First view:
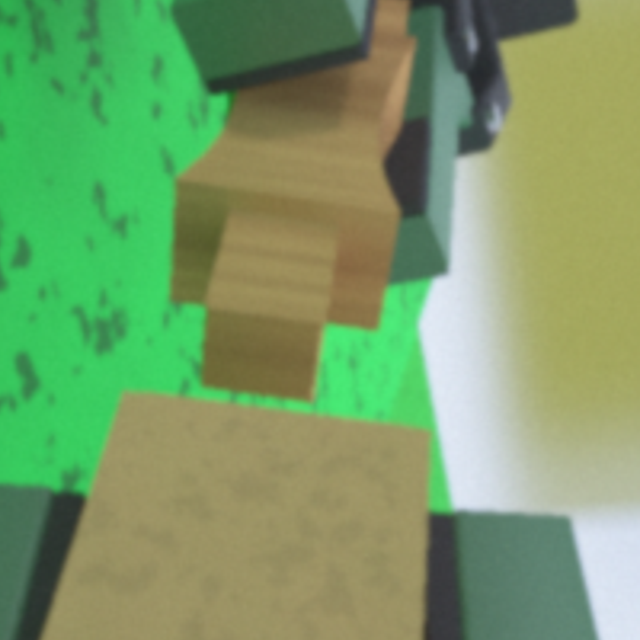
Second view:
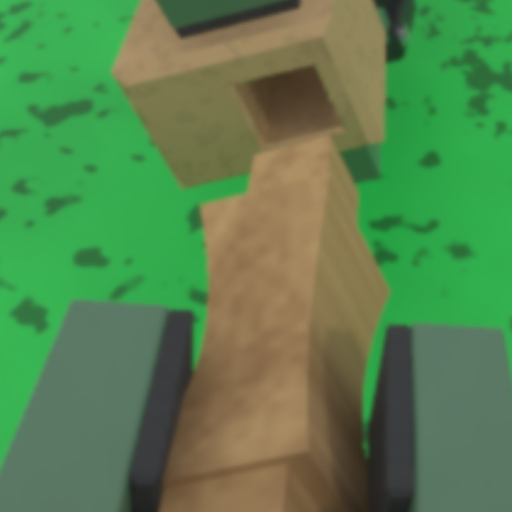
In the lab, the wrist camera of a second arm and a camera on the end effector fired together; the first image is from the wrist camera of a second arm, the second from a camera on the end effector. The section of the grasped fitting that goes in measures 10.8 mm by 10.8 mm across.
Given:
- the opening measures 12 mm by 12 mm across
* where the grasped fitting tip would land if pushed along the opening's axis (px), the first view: (239, 454)
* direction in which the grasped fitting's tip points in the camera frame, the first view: [-0.07, 0.54, -0.84]
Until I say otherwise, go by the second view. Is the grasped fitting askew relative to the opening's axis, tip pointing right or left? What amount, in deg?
0°
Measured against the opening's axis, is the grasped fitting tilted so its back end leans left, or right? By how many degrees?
0°
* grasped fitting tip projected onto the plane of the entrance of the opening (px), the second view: (313, 117)
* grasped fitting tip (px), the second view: (307, 171)
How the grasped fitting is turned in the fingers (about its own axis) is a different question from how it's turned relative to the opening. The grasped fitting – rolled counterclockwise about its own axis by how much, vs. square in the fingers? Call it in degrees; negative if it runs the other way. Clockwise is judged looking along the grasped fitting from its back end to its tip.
25
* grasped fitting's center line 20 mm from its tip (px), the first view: (289, 215)
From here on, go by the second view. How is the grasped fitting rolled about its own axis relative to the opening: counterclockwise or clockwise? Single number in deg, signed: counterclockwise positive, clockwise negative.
1
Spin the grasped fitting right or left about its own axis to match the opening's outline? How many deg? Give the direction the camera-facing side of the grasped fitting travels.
1° right
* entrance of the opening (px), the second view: (288, 108)
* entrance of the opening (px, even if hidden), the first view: (268, 480)
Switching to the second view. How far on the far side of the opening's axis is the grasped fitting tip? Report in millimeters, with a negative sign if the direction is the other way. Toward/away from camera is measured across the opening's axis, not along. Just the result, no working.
1.1
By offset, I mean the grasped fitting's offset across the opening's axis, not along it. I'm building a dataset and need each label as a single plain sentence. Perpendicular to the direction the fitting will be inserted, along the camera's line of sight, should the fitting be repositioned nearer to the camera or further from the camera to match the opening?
It should be repositioned nearer to the camera.
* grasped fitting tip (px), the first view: (260, 356)
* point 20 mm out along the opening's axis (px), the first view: (298, 312)
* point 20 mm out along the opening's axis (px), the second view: (273, 214)
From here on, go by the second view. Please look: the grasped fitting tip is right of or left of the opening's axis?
right
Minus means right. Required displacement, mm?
3.7 mm
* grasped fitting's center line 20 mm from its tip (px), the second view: (294, 295)
